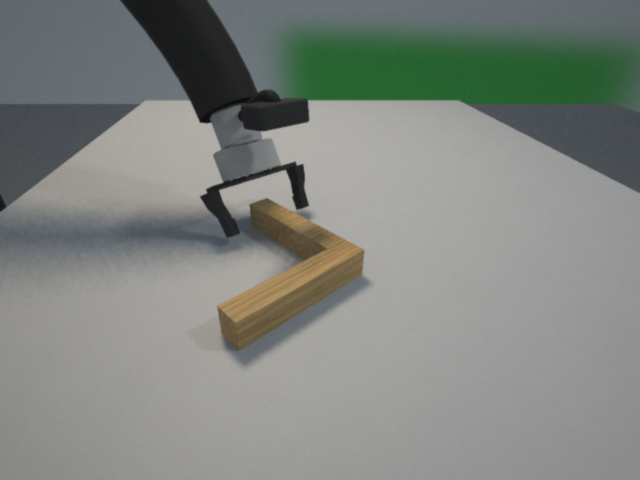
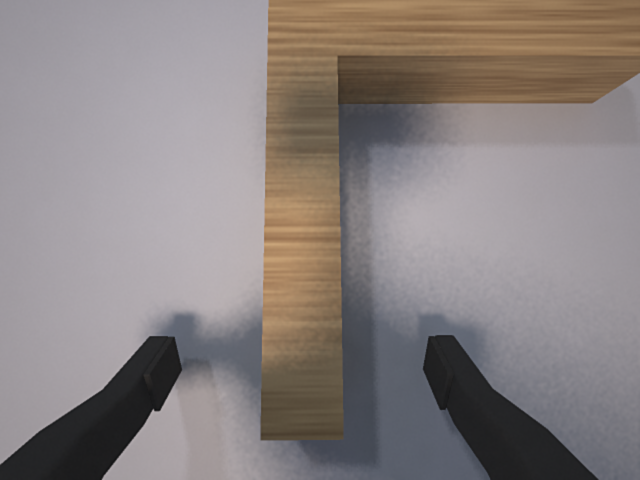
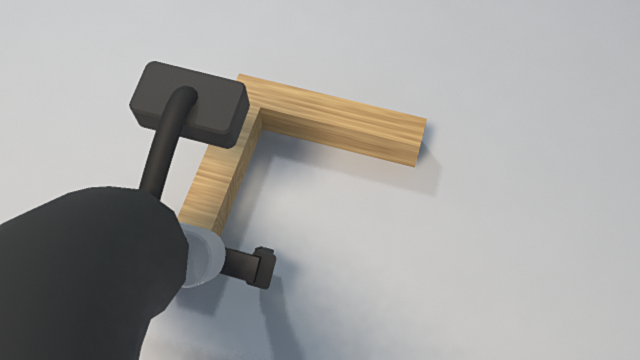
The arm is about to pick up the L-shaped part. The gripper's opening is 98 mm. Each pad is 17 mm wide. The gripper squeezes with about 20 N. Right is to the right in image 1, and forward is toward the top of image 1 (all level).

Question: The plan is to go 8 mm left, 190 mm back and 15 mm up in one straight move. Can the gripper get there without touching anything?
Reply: No.
